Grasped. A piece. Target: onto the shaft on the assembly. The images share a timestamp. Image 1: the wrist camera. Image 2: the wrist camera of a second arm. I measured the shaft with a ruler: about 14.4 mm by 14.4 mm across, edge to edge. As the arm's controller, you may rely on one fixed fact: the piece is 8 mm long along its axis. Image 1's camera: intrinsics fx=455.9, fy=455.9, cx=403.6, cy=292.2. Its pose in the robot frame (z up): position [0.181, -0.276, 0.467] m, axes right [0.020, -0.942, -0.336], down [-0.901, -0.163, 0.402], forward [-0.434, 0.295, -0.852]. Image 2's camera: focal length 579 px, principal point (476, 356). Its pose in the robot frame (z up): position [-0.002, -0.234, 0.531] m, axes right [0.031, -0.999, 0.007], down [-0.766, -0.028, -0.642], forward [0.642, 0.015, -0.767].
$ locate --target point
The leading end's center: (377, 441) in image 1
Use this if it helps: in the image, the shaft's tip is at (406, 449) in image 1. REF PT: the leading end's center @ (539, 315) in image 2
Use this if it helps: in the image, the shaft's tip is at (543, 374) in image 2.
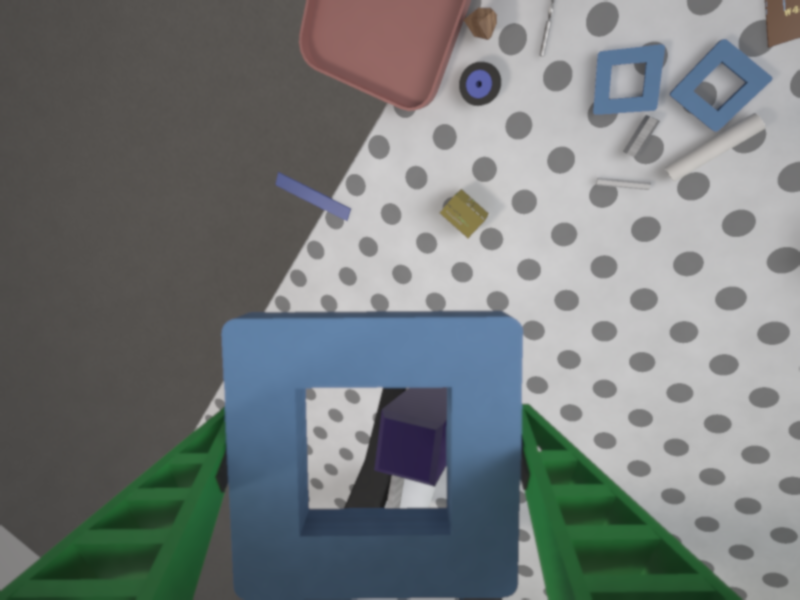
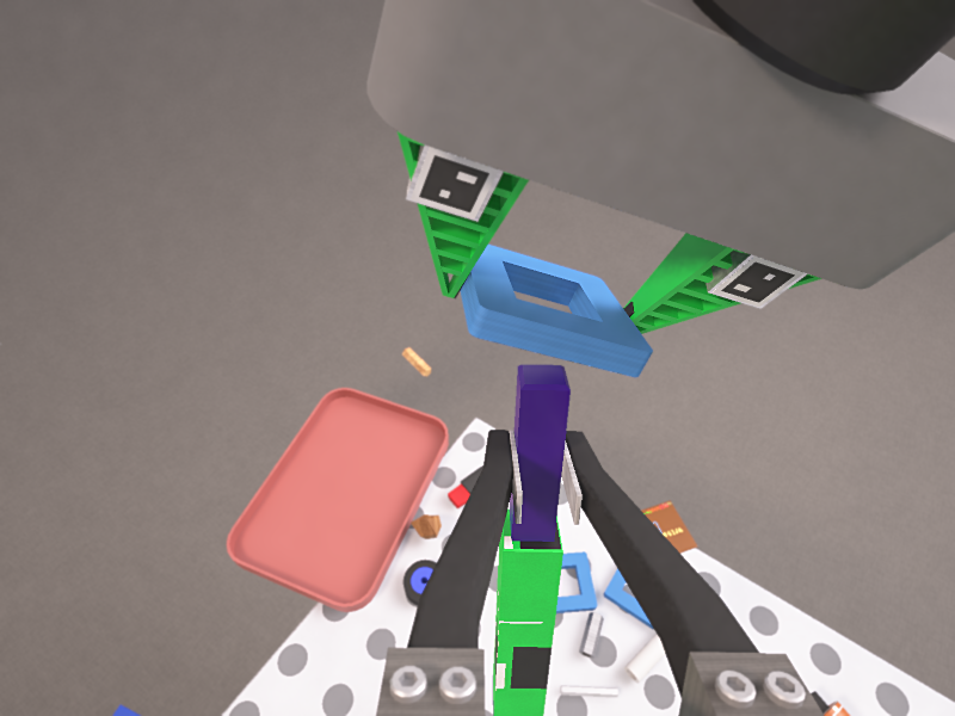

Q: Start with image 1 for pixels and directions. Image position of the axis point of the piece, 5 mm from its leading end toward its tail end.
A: (375, 453)

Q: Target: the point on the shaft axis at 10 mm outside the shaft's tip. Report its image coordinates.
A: (391, 467)

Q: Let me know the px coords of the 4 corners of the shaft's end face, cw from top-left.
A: (384, 417), (435, 429), (428, 482), (378, 468)

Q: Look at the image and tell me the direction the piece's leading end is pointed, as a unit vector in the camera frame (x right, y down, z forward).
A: [0.00, -0.10, 1.00]

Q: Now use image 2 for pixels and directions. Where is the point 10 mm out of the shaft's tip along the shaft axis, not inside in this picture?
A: (546, 344)

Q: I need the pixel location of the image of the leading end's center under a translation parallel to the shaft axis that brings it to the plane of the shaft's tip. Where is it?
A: (535, 362)

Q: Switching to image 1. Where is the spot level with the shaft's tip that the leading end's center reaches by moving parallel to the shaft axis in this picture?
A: (403, 417)

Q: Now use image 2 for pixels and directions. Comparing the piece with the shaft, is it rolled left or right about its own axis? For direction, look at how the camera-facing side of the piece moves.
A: Right

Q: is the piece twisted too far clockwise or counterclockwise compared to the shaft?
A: counterclockwise

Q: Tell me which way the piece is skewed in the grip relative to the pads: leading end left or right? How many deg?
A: 0 degrees

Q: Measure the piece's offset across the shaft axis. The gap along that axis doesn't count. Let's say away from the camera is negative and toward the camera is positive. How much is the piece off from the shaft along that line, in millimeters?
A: -6.7 mm

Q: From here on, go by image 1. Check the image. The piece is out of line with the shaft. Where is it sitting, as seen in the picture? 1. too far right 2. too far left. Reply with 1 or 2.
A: 2

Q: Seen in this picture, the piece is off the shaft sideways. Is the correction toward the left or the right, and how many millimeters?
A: Toward the right, 0.7 mm

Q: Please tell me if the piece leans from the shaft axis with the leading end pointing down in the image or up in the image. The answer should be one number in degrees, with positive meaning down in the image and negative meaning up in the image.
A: -4

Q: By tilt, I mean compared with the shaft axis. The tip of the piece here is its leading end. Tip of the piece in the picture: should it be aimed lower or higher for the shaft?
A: lower
